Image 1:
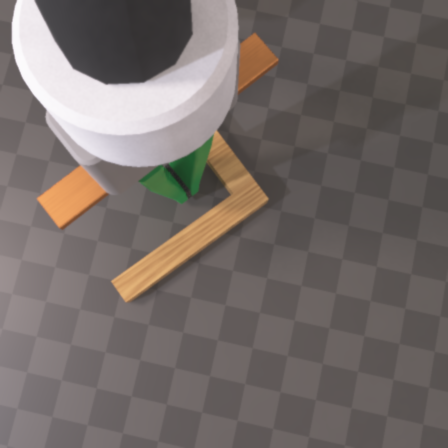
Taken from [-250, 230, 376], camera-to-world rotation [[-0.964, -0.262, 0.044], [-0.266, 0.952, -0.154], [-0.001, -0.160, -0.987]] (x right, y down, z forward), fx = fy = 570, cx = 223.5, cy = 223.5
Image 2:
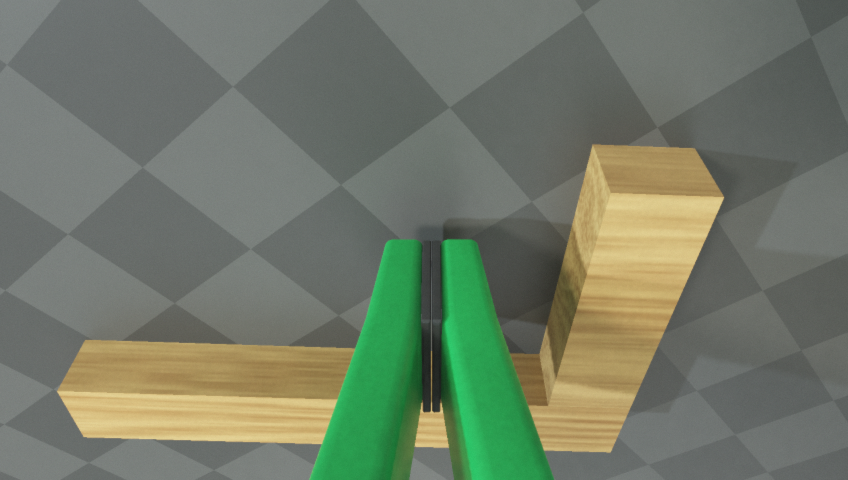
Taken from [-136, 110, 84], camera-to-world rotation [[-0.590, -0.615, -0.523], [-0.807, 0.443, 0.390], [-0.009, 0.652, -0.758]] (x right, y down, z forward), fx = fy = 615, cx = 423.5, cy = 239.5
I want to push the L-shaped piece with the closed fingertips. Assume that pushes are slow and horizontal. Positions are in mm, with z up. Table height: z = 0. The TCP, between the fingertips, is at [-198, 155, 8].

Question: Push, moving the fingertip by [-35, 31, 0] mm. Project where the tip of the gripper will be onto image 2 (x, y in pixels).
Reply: [409, 434]

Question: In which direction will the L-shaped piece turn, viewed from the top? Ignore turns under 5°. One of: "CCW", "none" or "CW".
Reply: none

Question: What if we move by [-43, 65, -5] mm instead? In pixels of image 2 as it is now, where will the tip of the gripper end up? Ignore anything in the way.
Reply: [325, 472]
